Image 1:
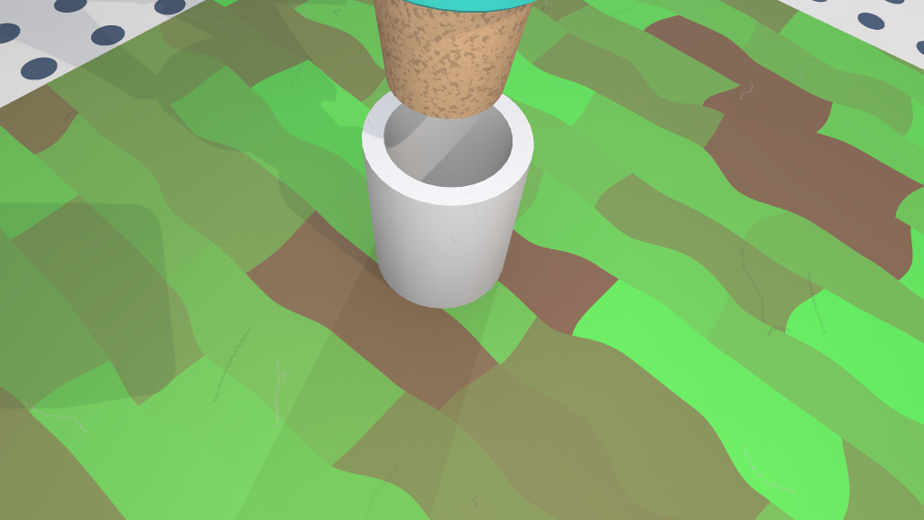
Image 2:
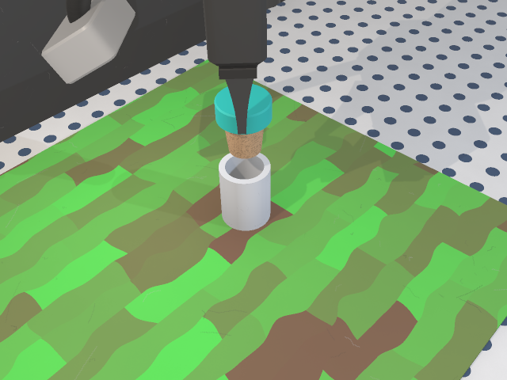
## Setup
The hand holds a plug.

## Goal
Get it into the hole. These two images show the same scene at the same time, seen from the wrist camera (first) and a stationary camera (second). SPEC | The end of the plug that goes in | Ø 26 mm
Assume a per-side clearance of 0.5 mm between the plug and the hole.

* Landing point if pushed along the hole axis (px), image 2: (245, 165)
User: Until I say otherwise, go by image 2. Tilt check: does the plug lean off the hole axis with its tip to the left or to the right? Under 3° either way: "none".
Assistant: none
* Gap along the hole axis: 15.3 mm
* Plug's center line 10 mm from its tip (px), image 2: (244, 136)
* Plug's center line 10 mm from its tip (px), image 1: (449, 28)
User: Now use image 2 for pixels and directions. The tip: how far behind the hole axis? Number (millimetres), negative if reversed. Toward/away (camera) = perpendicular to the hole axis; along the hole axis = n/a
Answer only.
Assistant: 1.1
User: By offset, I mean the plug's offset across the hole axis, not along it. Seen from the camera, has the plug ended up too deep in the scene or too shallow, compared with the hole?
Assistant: Too deep
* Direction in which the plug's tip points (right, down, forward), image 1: [-0.09, 0.50, 0.86]
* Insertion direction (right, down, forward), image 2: [0.01, 0.73, 0.68]
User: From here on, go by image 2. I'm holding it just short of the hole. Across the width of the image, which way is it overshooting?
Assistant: To the right.
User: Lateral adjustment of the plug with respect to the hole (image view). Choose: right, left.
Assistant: Left
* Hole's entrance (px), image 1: (448, 136)
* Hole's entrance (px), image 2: (244, 166)
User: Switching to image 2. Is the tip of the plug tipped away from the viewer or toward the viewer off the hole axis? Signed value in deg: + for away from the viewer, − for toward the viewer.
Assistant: 1.2
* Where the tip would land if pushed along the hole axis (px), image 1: (443, 133)
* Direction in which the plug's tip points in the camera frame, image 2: [0.02, 0.71, 0.70]
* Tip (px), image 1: (446, 75)
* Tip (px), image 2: (245, 147)
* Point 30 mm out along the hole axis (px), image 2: (243, 131)
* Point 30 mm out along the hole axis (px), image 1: (457, 6)
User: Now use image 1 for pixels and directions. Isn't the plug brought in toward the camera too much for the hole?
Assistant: No
